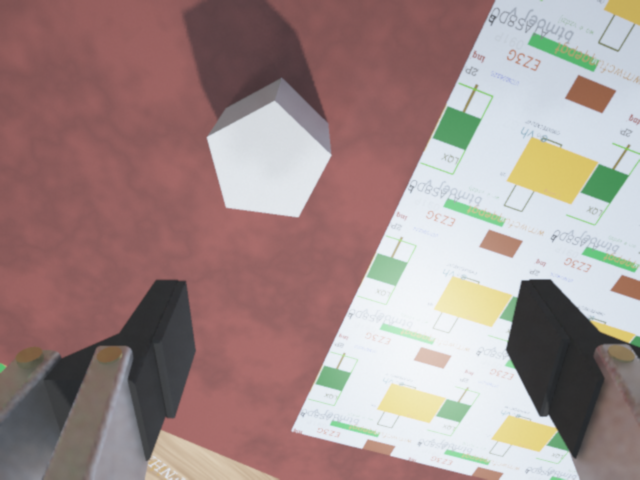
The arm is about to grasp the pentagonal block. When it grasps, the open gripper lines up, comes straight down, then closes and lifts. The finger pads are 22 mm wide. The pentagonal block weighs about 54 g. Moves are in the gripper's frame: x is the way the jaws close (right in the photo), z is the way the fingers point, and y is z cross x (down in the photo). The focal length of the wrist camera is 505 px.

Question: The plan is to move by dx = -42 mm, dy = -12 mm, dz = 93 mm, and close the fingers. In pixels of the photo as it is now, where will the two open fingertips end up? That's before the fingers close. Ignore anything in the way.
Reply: (132, 155) and (335, 155)

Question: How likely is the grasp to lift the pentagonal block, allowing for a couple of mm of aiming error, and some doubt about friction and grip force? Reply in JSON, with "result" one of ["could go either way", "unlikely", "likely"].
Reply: {"result": "likely"}
